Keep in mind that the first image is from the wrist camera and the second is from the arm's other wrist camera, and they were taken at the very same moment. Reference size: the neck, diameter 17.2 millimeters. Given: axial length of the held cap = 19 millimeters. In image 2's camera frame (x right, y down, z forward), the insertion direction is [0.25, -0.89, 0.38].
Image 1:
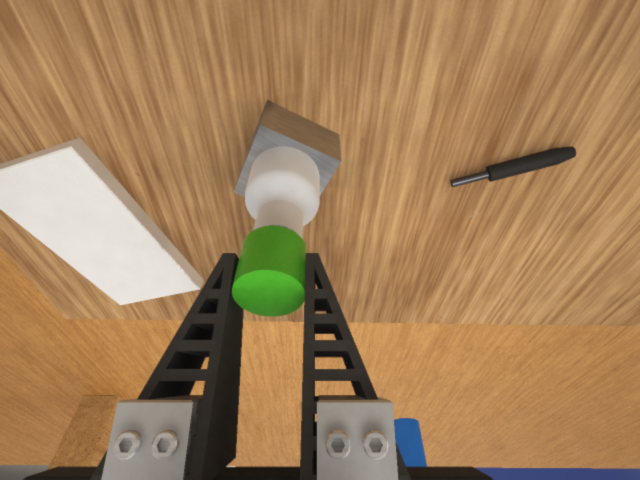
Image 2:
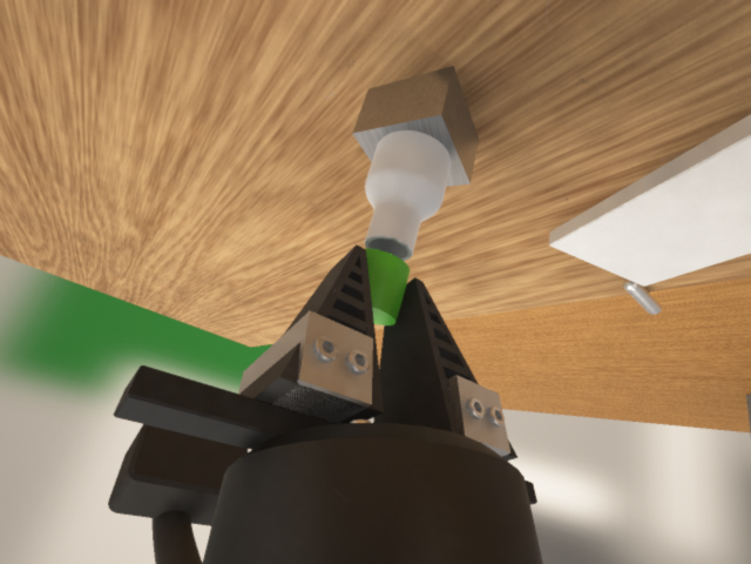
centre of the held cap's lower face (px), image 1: (275, 249)
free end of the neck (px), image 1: (276, 244)
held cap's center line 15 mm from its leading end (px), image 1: (270, 284)
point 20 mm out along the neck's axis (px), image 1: (270, 291)
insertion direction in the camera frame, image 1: [0.00, -0.70, 0.71]
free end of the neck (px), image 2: (388, 249)
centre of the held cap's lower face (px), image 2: (381, 263)
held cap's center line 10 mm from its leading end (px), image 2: (372, 289)
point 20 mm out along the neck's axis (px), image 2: (373, 302)
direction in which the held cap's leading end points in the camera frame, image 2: [0.28, -0.90, 0.34]
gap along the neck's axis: 4.8 mm
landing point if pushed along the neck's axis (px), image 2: (384, 251)
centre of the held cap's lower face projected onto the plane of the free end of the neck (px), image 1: (276, 239)
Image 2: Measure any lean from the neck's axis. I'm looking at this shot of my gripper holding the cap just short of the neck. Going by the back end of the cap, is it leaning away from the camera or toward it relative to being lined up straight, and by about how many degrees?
Away from the camera, 2°
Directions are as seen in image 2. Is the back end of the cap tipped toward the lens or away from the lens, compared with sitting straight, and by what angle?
Away from the lens, 2°
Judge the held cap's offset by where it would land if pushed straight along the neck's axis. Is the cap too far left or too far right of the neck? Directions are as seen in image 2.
left
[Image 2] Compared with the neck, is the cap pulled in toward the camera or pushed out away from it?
Pushed out
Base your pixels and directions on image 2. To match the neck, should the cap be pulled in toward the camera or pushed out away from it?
Pulled in
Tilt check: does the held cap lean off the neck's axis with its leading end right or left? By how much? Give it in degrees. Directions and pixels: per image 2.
right, 2°
